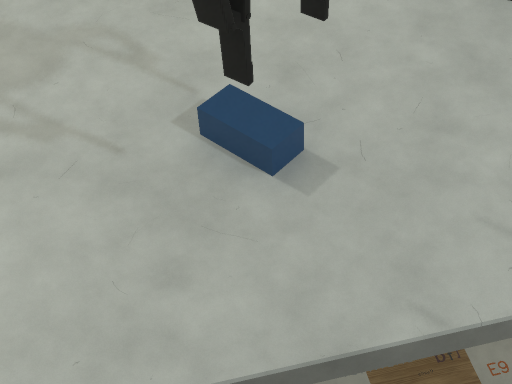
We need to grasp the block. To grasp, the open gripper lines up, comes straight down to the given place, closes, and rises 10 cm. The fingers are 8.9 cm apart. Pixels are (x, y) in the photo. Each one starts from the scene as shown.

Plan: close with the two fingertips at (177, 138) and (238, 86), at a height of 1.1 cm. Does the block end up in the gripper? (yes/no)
yes

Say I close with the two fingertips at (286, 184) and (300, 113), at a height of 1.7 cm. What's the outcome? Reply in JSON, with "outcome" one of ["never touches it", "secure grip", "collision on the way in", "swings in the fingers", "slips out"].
{"outcome": "slips out"}

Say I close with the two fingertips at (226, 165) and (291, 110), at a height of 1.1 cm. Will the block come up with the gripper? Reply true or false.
true

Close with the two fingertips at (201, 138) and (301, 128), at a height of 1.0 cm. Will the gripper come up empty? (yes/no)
no

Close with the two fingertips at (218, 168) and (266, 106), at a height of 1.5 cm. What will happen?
It's held firmly, and lifts cleanly.

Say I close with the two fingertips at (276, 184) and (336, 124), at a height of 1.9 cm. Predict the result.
The fingers miss it, and close on air.

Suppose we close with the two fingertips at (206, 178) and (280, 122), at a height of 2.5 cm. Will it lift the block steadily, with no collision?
No

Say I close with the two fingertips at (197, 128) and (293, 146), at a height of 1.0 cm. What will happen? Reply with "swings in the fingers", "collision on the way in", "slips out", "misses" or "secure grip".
collision on the way in

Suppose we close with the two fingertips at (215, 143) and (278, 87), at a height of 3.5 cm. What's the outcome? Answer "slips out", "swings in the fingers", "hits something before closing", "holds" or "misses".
misses
